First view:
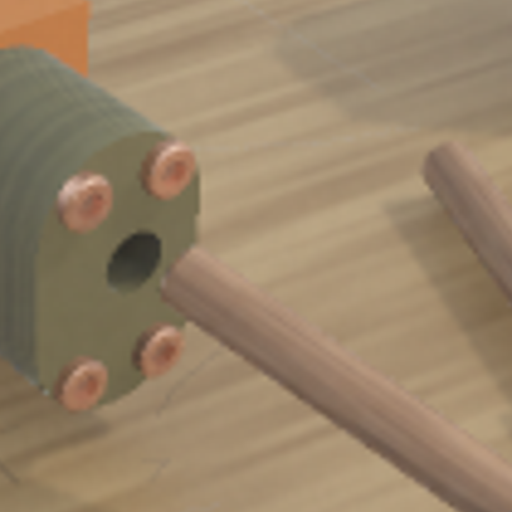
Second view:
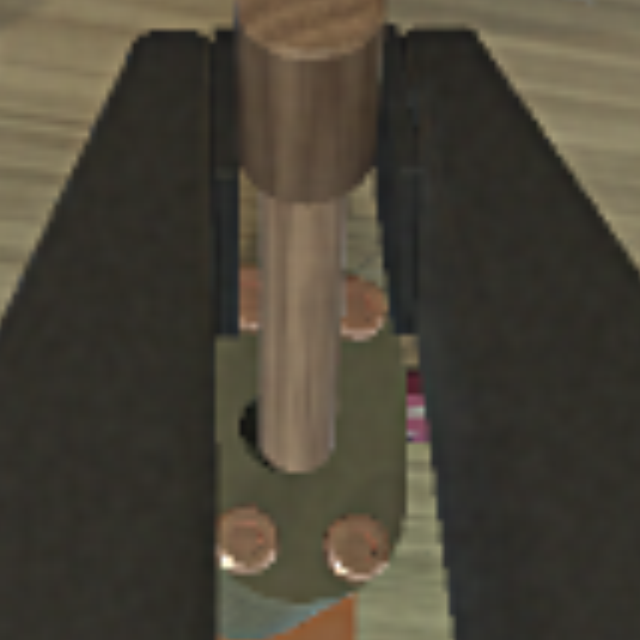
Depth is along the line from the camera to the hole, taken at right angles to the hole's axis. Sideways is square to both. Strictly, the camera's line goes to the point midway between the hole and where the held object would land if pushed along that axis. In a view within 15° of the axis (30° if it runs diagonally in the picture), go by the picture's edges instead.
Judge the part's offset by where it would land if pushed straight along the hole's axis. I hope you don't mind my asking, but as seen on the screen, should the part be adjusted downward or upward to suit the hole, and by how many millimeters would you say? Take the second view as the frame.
Upward, 3 mm
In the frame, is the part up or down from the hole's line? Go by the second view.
It's down from the line in the frame.
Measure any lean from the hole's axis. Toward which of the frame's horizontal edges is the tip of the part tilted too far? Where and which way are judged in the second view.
Toward the bottom edge
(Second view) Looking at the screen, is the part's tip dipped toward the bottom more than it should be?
Yes
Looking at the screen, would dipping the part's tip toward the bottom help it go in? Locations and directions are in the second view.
No
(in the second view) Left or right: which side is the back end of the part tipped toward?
Left
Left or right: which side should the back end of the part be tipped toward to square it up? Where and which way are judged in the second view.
Right
